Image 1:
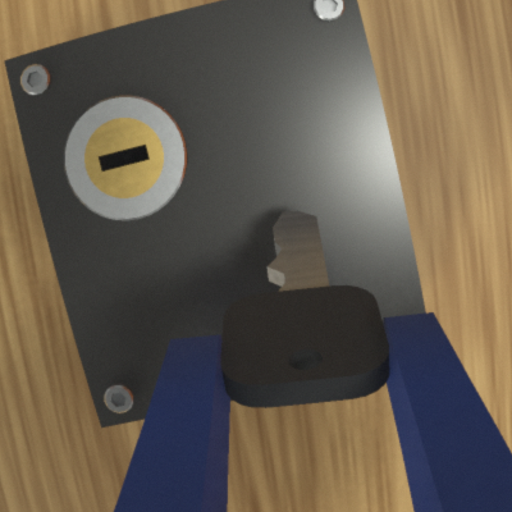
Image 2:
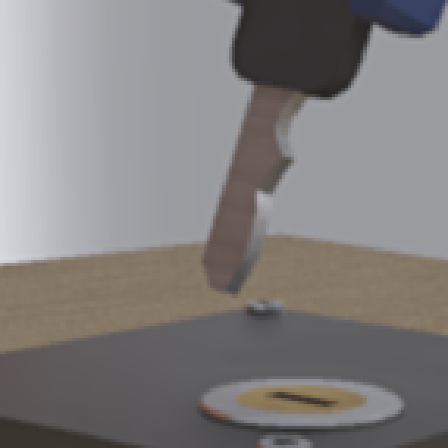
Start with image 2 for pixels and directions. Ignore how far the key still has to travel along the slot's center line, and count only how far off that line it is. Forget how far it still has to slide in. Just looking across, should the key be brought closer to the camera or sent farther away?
closer
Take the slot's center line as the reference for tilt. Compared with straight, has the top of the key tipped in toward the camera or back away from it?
It has tipped 12 degrees back away from the camera.
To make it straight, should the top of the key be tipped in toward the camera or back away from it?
It should be tipped 12 degrees in toward the camera.
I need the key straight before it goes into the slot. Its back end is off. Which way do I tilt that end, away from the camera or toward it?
Toward the camera.
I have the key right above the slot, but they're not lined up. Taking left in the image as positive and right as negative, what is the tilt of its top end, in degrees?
-16°
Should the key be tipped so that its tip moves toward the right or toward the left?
Its tip should move toward the right.
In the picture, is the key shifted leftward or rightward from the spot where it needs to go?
It's shifted leftward.
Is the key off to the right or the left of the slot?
It's off to the left.
